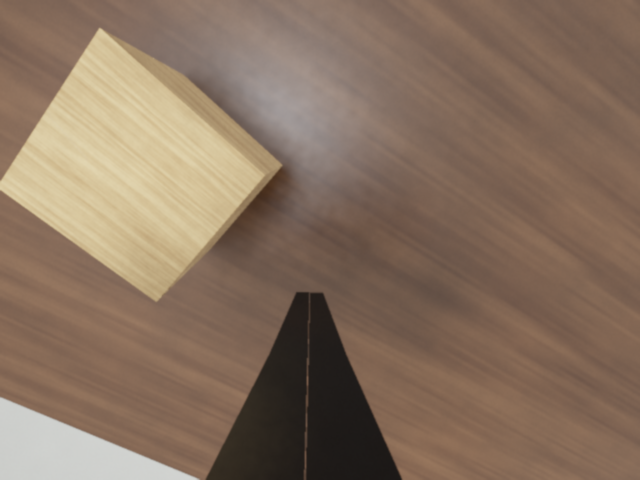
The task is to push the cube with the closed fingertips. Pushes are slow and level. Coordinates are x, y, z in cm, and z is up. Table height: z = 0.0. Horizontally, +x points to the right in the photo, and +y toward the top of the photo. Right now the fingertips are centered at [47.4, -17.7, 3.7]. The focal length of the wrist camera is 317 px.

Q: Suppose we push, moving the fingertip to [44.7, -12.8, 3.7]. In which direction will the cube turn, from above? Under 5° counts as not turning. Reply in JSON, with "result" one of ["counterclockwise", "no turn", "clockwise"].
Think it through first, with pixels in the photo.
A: The push goes from [309, 299] to [228, 166].
In the photo, it goes mostly up.
The center of mass is at [171, 173]. Projected to the push's height, it's at [158, 176].
The push's line passes right of the center of mass.
Pushing up, right of the center of mass, turns it counterclockwise.
Answer: {"result": "counterclockwise"}

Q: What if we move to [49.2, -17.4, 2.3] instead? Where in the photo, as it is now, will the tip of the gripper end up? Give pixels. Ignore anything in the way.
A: [353, 277]

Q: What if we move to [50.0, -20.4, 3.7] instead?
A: [375, 359]
